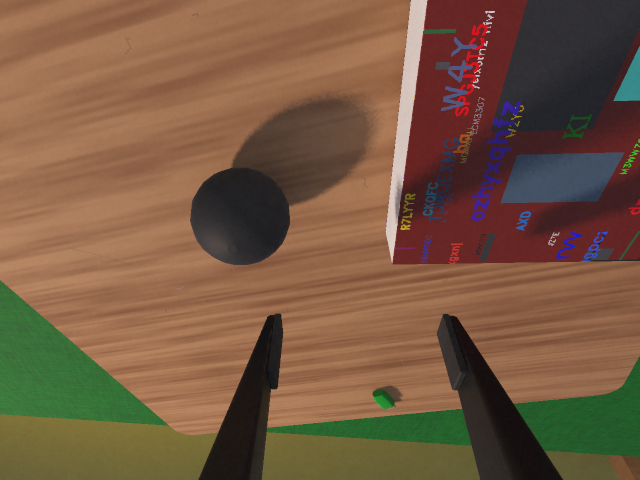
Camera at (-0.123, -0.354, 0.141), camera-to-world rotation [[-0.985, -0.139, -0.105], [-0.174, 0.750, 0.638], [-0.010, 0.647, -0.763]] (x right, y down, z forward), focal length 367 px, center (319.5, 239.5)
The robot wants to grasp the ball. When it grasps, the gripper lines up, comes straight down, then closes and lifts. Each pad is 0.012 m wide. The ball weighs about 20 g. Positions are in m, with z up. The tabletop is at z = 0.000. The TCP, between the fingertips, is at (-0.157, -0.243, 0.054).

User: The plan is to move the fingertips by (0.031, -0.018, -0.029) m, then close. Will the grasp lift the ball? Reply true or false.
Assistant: false

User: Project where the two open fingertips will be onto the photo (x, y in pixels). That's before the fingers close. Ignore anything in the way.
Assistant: (217, 228) and (365, 228)

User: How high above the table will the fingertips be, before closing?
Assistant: 0.025 m
